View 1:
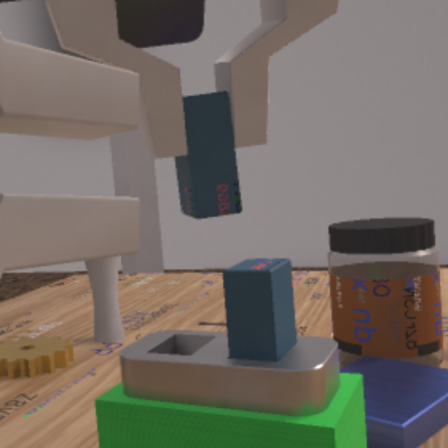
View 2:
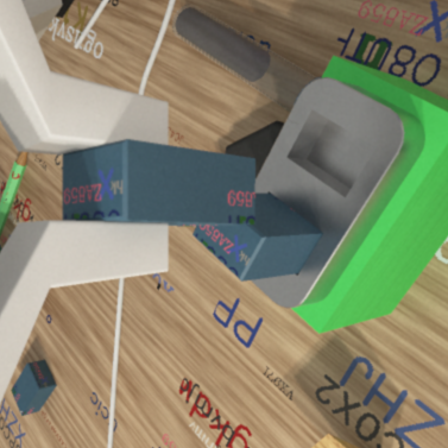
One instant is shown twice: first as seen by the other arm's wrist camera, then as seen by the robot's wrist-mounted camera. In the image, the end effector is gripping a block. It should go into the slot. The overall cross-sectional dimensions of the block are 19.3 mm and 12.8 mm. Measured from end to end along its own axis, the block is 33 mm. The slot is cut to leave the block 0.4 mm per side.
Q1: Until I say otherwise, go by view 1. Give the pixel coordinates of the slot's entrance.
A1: (182, 344)
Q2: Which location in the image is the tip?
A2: (210, 213)
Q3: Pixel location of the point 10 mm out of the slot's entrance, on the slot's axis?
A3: (179, 310)
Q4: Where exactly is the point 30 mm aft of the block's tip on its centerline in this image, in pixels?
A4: (197, 107)
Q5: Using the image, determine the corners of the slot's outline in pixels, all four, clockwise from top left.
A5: (145, 352), (175, 333), (217, 336), (190, 355)
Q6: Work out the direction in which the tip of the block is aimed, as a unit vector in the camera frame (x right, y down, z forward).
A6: [0.14, 0.98, 0.11]
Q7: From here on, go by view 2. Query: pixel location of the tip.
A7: (220, 194)
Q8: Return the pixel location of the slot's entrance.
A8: (328, 152)
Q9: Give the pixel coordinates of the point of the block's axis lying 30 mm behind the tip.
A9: (102, 184)
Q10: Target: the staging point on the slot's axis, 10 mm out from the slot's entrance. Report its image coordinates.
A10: (305, 150)
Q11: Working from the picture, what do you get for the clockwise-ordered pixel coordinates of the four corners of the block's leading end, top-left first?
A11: (189, 170), (254, 162), (254, 221), (189, 223)
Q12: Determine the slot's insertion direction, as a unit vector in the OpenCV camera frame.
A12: [0.75, -0.04, 0.65]
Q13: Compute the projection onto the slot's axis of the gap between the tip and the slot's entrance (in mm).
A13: 37.3 mm
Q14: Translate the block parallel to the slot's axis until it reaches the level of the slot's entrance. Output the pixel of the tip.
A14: (318, 196)
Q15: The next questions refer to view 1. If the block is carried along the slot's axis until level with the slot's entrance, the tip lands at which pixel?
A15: (221, 342)
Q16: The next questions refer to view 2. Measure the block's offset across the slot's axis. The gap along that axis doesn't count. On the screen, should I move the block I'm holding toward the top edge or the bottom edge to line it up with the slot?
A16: top
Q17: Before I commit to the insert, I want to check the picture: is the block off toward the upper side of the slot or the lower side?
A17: It's off toward the lower side in the picture.
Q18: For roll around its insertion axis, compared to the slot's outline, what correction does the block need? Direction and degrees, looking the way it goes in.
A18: Clockwise 35°
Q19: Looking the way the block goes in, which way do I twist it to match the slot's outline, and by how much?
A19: Clockwise, 35°
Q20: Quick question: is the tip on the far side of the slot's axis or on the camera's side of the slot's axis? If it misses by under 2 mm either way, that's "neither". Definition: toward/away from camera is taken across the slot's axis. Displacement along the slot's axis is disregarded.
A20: neither
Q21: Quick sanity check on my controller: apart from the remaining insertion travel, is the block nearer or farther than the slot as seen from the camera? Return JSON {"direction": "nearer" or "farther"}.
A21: {"direction": "farther"}
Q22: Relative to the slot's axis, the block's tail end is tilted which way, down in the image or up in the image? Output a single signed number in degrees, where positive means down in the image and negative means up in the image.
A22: -2
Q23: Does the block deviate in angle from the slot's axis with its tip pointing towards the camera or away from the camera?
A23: Towards
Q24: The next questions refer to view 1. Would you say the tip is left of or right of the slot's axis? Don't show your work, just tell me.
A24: Right
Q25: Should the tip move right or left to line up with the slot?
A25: Left
